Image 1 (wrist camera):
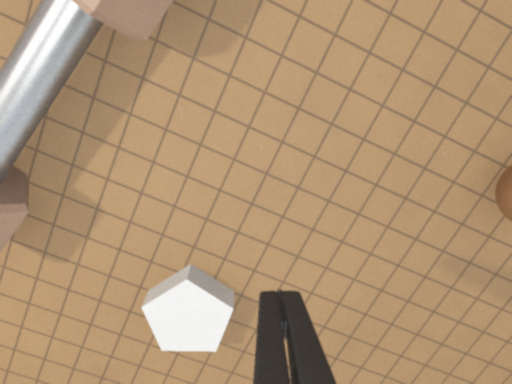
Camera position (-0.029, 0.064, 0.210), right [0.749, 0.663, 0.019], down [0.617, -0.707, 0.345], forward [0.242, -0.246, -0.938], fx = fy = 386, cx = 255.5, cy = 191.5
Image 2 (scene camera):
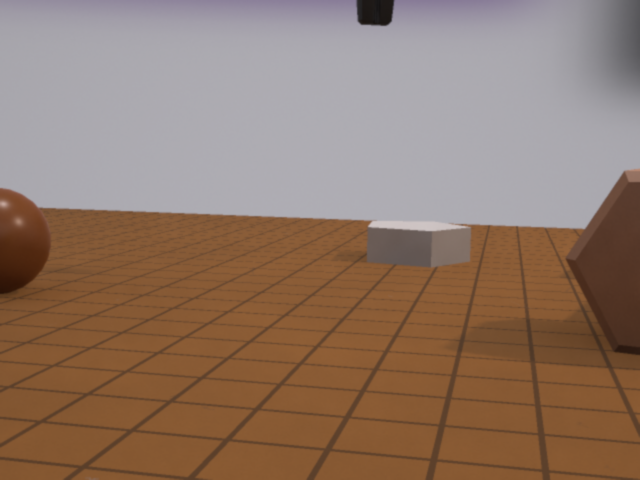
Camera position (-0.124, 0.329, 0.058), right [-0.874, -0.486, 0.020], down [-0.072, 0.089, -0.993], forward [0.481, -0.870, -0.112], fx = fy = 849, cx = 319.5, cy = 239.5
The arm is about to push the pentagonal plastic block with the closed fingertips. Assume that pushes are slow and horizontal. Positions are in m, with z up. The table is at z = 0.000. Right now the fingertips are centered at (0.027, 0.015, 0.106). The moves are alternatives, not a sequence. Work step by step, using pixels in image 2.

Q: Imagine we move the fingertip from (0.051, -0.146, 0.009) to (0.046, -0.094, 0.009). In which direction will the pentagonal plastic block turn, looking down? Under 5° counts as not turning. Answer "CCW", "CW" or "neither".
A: Center of mass: (414, 242)
Path: (450, 231) to (424, 239)
The line of the push goes through the center of mass.
That leaves almost no lever to turn it.
Answer: neither

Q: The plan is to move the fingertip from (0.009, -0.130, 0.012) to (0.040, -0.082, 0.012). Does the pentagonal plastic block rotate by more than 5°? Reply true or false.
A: Center of mass: (414, 242)
Path: (511, 233) to (427, 236)
The line of the push goes through the center of mass.
That leaves almost no lever to turn it.
Answer: false

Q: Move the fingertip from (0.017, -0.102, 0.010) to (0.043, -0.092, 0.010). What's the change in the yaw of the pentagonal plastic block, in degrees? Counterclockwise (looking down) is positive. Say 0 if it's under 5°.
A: Center of mass: (414, 242)
Path: (482, 239) to (429, 238)
Looking along the push, its line passes 0.015 m right of the center of mass.
Pushing on the right turns it counterclockwise.
Answer: 20
